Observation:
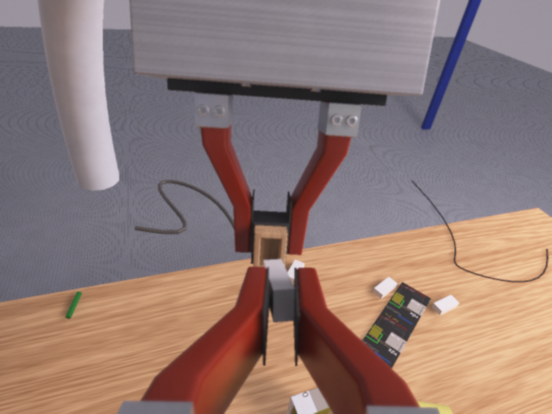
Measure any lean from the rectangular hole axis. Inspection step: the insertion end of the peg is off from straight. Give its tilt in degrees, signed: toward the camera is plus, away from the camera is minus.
-4°
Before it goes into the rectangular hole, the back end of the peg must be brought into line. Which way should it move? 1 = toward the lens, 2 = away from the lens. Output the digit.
2
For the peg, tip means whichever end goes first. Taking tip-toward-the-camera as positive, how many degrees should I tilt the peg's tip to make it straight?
4 degrees
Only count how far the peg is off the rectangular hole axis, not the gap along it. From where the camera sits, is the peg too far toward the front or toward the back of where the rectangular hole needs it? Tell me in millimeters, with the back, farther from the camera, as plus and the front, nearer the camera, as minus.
+4.2 mm
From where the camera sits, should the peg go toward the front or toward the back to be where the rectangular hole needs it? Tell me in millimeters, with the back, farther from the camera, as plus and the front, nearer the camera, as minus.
-4.2 mm
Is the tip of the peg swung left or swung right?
It's swung left.
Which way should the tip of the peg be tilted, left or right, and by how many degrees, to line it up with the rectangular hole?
Right, 7 degrees
